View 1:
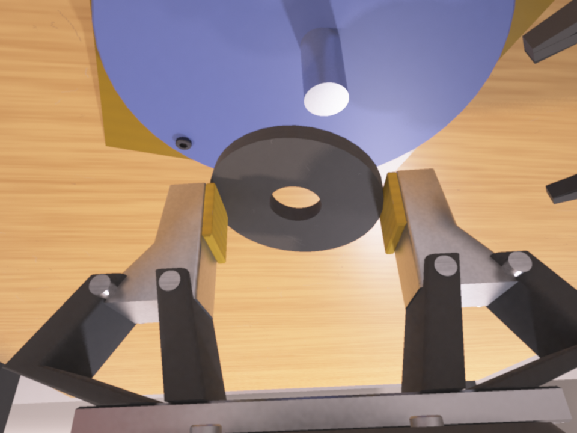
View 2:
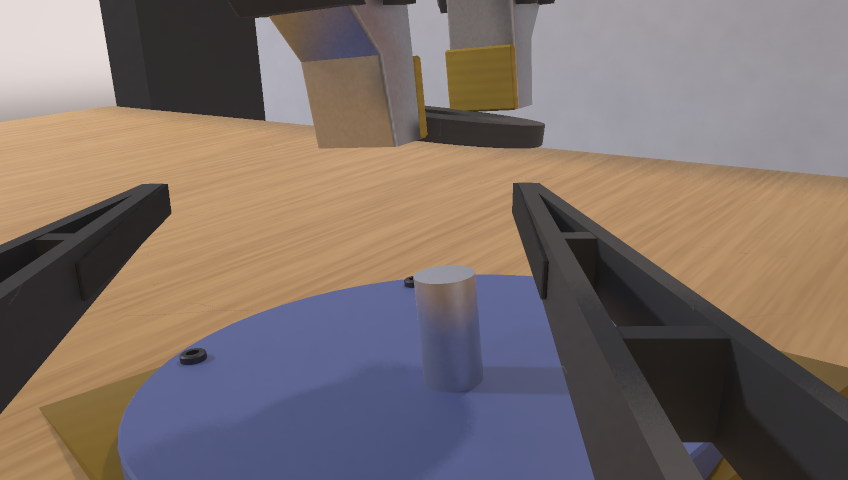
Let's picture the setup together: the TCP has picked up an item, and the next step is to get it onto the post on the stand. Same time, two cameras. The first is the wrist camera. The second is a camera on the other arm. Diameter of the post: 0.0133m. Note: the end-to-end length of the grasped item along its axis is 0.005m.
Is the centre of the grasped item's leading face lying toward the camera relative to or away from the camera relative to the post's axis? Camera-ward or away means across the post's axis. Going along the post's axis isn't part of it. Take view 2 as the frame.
Away

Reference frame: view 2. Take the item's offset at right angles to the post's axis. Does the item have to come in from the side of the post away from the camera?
Yes

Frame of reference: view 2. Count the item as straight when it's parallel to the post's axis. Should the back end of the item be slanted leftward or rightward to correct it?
It should be slanted leftward.

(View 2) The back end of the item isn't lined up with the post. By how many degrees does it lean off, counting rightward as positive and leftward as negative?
+11°

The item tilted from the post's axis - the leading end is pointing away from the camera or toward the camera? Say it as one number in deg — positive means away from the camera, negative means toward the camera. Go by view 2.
-2
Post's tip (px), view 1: (326, 100)
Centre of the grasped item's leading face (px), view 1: (296, 191)
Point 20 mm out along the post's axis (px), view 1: (332, 153)
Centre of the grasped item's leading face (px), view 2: (437, 133)
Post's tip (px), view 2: (444, 274)
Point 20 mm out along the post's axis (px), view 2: (435, 182)
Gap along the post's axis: 28.9 mm
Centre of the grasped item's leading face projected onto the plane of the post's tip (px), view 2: (448, 259)
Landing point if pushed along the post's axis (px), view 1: (292, 112)

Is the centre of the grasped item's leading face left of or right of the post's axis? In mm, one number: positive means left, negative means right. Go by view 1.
10.5

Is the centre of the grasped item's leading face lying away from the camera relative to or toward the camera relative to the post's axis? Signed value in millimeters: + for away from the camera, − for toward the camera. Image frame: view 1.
3.8

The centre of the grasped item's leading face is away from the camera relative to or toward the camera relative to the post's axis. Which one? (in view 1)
Away

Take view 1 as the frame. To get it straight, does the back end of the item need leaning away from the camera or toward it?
Away from the camera

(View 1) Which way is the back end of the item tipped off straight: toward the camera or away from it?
The back end is tipped toward the camera.
